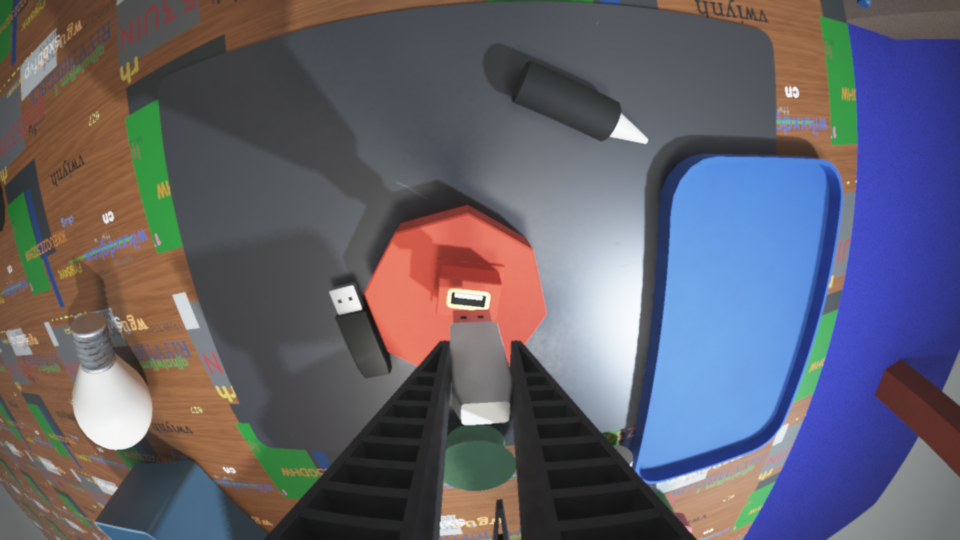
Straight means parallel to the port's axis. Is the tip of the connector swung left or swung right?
It's swung left.
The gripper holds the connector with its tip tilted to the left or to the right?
The tip is tilted to the left.
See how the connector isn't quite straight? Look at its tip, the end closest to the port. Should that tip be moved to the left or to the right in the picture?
Right
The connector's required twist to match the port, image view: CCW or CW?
CW
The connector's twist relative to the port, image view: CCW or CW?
CCW
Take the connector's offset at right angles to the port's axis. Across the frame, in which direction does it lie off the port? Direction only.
right
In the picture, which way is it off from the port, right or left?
right
